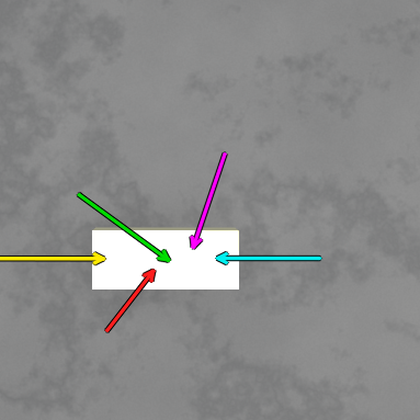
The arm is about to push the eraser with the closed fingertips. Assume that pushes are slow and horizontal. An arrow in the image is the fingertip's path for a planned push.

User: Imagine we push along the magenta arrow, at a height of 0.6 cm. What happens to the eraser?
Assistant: It slides, and turns clockwise by about 20° (seen from above).
